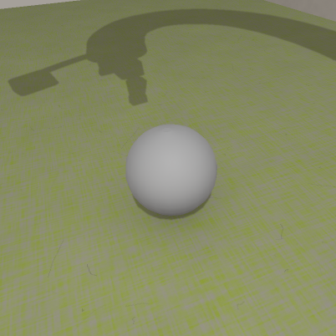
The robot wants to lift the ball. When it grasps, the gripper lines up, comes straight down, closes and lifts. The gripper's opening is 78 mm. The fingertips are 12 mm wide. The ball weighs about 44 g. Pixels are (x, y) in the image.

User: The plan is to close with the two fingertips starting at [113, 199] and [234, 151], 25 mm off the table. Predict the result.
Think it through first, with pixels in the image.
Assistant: Way in: clear.
The fingers overlap it by 26 mm from their tips.
Width at the pads: 51 mm
Once gripped, the pads press on it head-on.
Weight: about 44 g
Center of mass: [171, 170], 5 mm horizontally from the middle of where it's gripped
The pads can hold that.
Answer: It's held firmly, and lifts cleanly.
